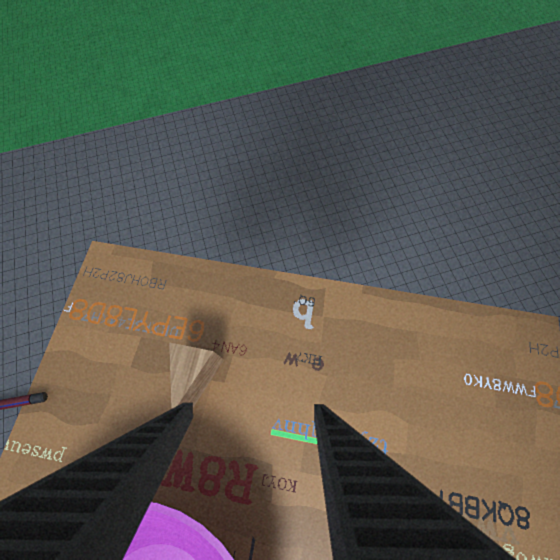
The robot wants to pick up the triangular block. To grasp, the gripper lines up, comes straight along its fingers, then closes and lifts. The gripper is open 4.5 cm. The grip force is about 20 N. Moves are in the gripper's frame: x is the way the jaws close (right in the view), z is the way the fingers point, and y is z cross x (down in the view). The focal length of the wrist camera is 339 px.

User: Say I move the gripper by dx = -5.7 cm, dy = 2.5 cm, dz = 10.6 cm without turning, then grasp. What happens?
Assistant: It's held firmly, and lifts cleanly.

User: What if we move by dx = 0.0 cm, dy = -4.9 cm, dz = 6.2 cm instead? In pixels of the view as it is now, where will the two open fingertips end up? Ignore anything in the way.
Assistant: (223, 271) and (305, 271)

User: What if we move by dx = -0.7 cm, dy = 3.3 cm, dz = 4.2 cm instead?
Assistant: (203, 436) and (293, 438)
